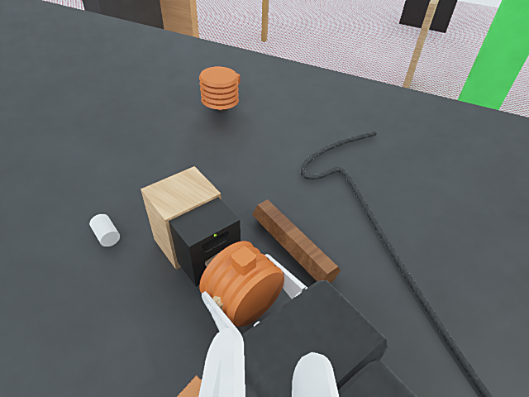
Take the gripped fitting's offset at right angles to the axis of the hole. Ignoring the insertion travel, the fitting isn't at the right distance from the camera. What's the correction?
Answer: Bring it closer to the camera.
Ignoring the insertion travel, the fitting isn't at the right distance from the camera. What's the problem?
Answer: It's too far from the camera.
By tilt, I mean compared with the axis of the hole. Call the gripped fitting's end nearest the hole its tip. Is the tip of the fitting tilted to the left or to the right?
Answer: The tip is tilted to the left.
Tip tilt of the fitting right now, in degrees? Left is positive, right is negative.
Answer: +6°
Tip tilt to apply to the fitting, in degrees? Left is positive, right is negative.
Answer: -6°
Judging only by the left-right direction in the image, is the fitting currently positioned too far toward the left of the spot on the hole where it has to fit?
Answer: Yes
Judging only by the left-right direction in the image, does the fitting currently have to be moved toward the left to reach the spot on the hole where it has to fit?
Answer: No
